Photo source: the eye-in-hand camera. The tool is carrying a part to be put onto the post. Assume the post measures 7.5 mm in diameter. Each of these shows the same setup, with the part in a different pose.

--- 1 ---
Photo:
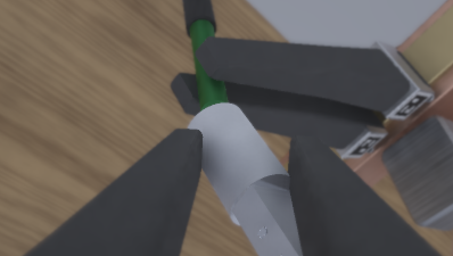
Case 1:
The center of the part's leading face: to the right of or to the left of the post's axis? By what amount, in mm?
0.8 mm left
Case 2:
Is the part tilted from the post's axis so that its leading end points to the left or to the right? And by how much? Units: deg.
18° left
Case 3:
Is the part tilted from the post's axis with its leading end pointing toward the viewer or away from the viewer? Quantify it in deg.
3° toward

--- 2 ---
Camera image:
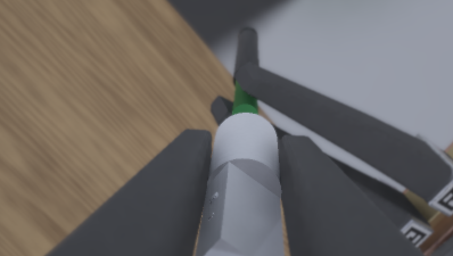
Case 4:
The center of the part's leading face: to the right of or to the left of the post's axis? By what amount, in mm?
0.4 mm right
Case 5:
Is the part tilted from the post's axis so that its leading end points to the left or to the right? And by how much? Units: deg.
0°
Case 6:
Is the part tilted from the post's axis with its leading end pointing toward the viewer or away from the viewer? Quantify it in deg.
3° toward
